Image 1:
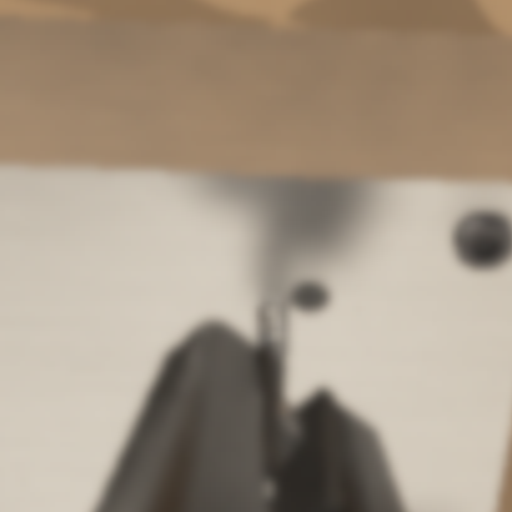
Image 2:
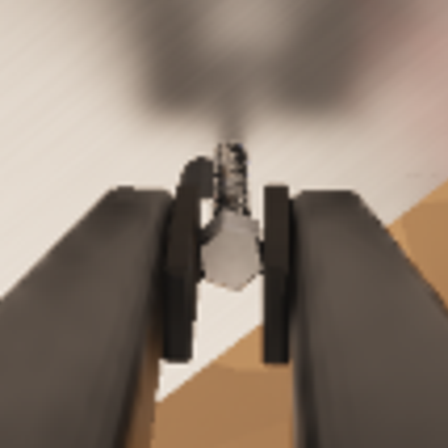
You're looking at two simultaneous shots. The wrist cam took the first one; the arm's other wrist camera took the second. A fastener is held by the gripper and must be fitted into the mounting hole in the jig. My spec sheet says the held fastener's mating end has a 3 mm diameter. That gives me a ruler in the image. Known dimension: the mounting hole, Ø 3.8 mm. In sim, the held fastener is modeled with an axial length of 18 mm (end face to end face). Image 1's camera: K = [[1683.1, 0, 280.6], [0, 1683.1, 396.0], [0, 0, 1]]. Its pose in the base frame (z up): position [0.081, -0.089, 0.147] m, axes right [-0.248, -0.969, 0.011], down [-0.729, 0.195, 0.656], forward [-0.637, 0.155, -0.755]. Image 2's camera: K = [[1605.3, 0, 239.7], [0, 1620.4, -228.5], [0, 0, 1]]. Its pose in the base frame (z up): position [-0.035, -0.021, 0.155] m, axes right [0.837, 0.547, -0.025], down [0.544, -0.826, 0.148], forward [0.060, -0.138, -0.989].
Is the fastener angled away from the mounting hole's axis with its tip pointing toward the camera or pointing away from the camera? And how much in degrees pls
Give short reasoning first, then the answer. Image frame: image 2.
If it were straight, the fastener would be seen about 22° from end-on
It's seen about 23° from end-on
Its back end leans 23 - 22 = 1° away from the camera, so its tip points toward the camera
Answer: toward, 1°

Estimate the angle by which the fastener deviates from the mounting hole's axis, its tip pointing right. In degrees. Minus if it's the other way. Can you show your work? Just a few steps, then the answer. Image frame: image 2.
Tip at [231, 157]
10 mm back along its center line: [231, 209]
If it were straight, that would be at [227, 207]
The difference has a component of 3.9 px right
At about 12.97 px/mm, that's 3.9 / 12.97 = 0.3 mm
Its back end leans asin(0.3 / 10) = 2° that way, so its tip points left
Answer: -2

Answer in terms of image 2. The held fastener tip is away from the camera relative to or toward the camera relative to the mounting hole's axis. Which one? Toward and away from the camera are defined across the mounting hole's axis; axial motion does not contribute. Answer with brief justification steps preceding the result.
Image 2: tip at [231, 157], mounting hole at [203, 178]
Image 1: tip at [272, 308], mounting hole at [310, 297]
Let g be the gap along the axis, d the offset away from image 2's camera, and s the offset to the right in image 2
s ≈ 2.2 mm
In image 2 it looks -2.0 mm out along the axis: 0.39 g + 0.92 d - 0.02 s = -2.0
In image 1 it looks 0.8 mm out along the axis: 0.61 g - 0.5 d - 0.61 s = 0.8
Solving: g = 1.3 mm, d = -2.7 mm
Answer: toward
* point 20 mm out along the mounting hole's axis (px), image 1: [316, 447]
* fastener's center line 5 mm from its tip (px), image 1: [272, 342]
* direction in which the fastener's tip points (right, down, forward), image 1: [0.00, -0.63, 0.77]
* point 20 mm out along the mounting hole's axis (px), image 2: [189, 289]
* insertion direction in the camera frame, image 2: [0.03, -0.15, 0.99]
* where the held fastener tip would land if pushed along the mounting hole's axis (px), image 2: [231, 151]
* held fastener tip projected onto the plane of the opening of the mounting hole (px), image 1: [272, 299]
